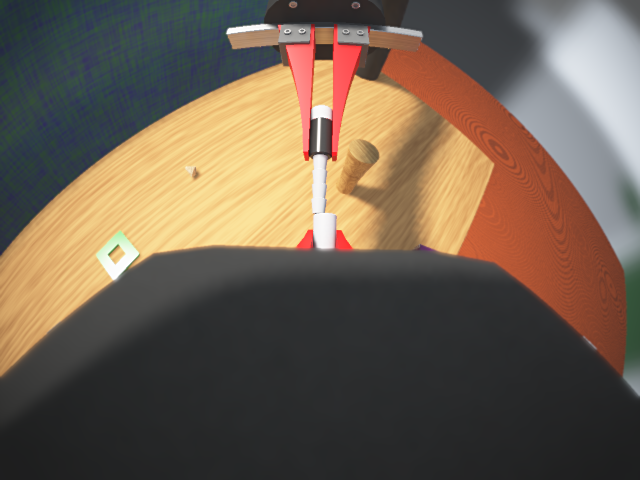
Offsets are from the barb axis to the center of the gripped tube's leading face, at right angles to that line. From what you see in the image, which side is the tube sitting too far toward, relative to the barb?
The right
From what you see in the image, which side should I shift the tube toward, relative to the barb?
The left
